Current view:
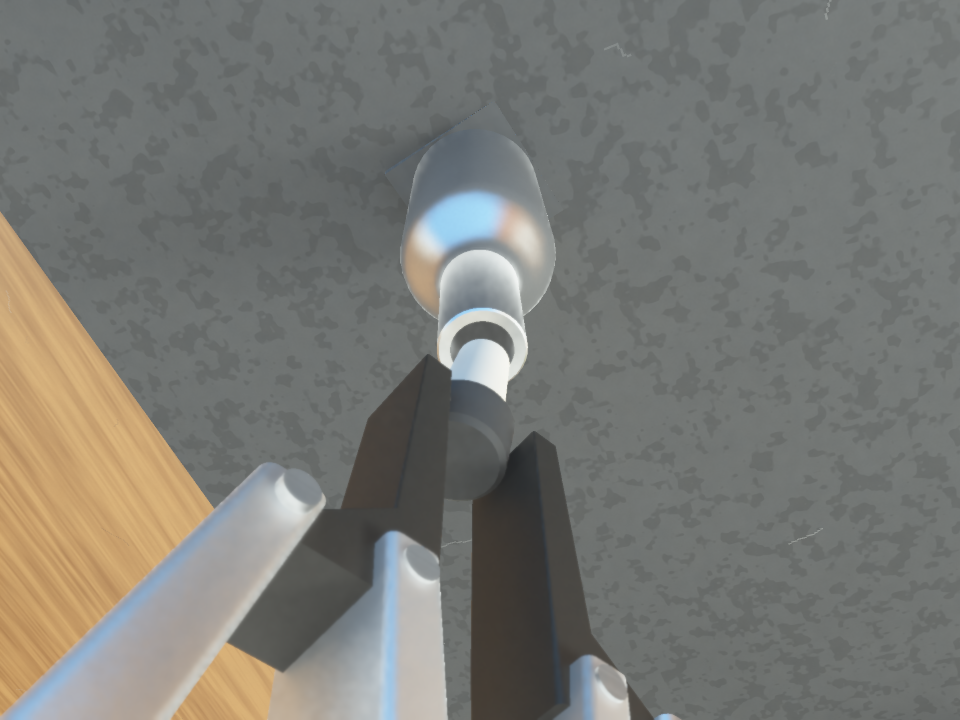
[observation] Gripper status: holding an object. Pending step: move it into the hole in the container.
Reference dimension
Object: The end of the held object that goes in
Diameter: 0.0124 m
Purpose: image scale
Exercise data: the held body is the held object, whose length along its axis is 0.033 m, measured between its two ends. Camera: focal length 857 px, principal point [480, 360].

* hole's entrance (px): [482, 350]
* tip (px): [483, 362]
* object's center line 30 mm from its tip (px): [455, 449]
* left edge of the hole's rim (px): [450, 351]
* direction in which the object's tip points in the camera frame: [0.15, -0.47, 0.87]
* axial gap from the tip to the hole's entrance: 3.8 mm
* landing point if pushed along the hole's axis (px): [482, 353]
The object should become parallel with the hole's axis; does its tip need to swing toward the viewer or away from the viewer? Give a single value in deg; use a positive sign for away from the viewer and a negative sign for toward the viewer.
1
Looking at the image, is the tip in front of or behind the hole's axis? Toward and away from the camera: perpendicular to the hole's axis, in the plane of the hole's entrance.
behind
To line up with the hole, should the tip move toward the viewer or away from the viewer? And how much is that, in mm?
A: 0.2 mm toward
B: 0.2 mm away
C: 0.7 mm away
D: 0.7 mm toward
D
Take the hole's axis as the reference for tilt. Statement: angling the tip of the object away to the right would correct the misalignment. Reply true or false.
false
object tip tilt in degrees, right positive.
10
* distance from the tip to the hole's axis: 0.7 mm
